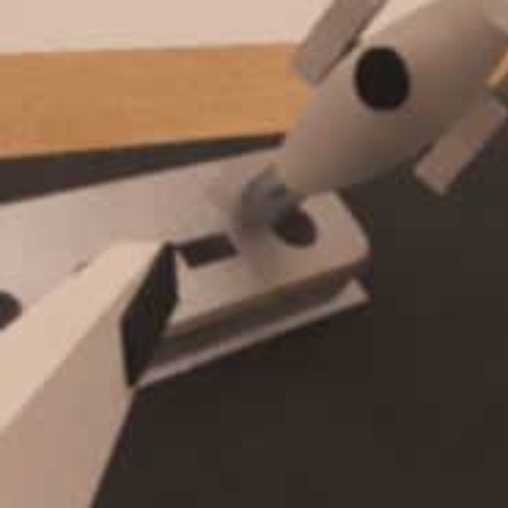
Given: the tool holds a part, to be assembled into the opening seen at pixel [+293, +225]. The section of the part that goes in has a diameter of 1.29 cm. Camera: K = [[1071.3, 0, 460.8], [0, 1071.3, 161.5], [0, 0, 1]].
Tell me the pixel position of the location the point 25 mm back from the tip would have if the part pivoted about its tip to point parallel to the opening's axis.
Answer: [303, 143]

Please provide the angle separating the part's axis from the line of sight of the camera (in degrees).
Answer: 47

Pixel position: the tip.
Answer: [260, 204]

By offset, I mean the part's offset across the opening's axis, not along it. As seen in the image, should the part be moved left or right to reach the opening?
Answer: Right

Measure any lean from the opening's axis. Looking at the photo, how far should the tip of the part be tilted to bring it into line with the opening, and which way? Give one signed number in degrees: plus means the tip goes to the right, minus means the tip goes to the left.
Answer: 11°

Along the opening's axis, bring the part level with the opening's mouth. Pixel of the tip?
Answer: [256, 209]

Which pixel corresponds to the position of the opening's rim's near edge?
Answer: [282, 241]

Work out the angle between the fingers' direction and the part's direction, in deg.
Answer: 20

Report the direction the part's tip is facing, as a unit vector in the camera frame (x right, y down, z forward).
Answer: [-0.68, 0.49, 0.55]

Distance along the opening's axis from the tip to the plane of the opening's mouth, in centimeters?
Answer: 0.19 cm

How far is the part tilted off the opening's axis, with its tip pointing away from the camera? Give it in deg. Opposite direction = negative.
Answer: 1

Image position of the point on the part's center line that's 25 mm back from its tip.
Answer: [318, 157]
